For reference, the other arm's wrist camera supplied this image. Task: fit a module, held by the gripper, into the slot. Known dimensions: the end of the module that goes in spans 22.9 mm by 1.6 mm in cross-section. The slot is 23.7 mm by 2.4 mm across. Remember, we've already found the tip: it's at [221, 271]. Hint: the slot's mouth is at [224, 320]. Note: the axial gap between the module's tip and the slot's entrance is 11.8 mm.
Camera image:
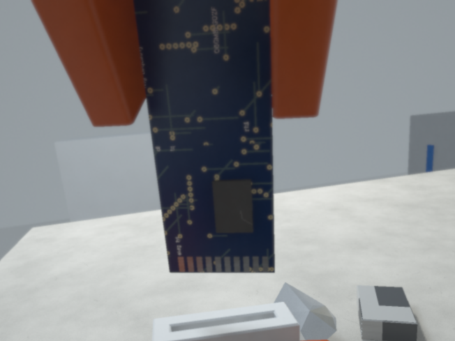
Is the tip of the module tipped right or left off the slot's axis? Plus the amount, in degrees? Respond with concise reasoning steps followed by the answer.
Tip at [221, 271]
50 mm back along its center line: [202, 12]
If it were straight, that would be at [210, 19]
The difference has a component of 7.5 px left
At about 5.68 px/mm, that's 7.5 / 5.68 = 1.3 mm
Its tail end leans asin(1.3 / 50) = 1° that way, so its tip points right
Answer: right, 1°
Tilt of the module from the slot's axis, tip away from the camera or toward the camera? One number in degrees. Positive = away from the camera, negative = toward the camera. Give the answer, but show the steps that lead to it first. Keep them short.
If it were straight, the module would be seen about 66° from end-on
It's seen about 60° from end-on
Its tail end leans 66 - 60 = 6° toward the camera, so its tip points away from the camera
Answer: +6
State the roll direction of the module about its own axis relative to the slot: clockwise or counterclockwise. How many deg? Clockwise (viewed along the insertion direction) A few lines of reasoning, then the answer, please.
Across its tip, its midline runs from [170, 271] to [275, 271]
Matched to the slot, that would run from [168, 279] to [272, 263]
So it's rolled about 17° clockwise
Answer: clockwise, 17°
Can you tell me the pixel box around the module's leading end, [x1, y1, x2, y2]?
[169, 269, 275, 273]
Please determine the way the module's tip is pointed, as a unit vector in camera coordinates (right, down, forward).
[0.05, 0.94, 0.34]
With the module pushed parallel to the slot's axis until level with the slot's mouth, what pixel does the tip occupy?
[224, 319]
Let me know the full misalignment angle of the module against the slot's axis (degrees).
6°
